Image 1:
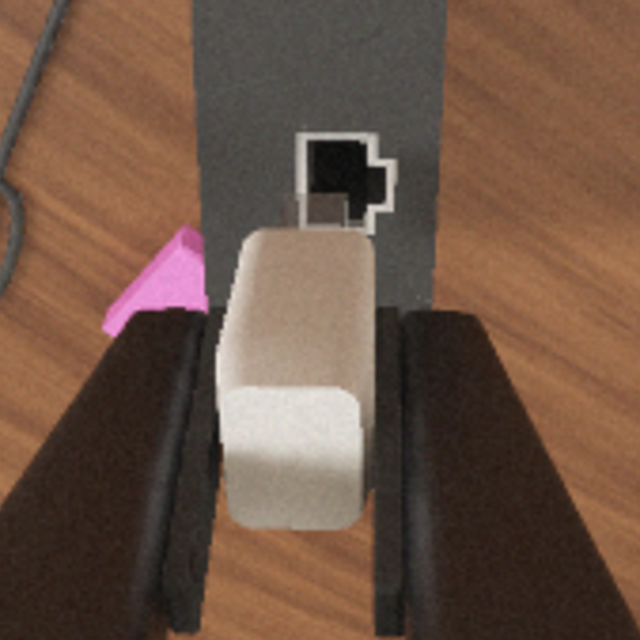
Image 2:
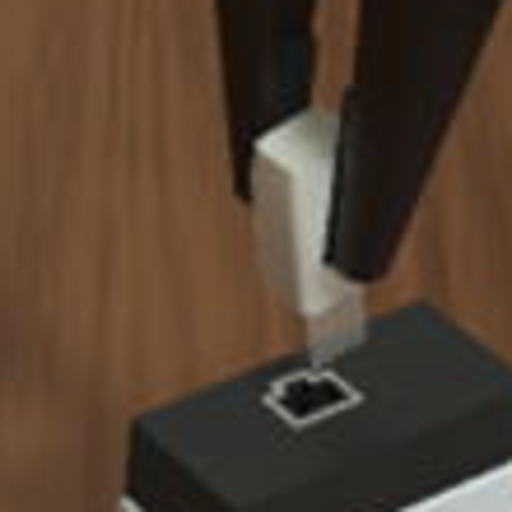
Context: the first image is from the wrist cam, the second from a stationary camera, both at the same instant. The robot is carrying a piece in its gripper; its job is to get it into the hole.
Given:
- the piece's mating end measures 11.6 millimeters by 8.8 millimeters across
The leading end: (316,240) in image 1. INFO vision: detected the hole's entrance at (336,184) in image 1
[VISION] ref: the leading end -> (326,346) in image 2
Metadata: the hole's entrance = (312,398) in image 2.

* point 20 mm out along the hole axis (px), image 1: (330,286)
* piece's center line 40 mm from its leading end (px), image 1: (295,435)
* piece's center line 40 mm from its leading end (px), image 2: (309,158)
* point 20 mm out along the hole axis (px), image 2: (324,299)
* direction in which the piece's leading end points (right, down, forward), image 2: [0.12, 0.68, 0.73]
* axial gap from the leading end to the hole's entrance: 11.8 mm
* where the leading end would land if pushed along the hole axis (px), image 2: (319,404)
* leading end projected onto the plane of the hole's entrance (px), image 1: (321,183)
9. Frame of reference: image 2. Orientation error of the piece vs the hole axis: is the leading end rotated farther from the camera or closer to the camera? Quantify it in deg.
farther, 7.8°
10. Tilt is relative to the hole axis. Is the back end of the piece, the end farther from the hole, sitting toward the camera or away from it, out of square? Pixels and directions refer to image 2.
Toward the camera
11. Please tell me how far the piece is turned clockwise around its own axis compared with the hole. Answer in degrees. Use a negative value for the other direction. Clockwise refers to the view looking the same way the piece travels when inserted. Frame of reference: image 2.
-1.7
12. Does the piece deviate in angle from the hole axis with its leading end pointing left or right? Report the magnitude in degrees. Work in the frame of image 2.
right, 8.5°
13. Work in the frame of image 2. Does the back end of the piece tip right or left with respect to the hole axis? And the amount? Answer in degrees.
left, 8.5°
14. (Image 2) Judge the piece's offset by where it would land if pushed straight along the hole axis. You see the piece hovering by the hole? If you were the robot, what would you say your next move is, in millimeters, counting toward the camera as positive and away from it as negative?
-1.3 mm
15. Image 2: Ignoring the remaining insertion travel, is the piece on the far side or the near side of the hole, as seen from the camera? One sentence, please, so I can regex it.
It is on the near side.
